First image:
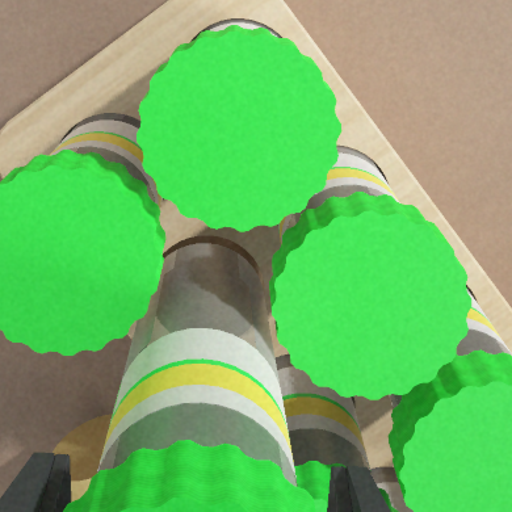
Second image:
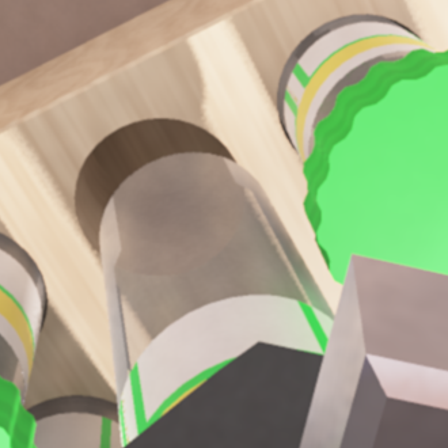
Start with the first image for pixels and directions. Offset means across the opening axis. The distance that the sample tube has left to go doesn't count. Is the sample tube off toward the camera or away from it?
toward
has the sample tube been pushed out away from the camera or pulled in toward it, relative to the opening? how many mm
pulled in toward the camera, 3.9 mm
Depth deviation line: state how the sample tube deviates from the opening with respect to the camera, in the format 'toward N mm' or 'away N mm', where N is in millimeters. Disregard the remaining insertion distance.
toward 3.9 mm
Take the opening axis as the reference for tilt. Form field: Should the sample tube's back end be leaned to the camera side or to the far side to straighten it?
The back end should be leaned 6° to the far side.
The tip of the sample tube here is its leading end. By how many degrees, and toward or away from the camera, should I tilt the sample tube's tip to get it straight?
6 degrees, toward the camera.
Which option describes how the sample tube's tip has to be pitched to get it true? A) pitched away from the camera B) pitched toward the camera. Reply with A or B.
B
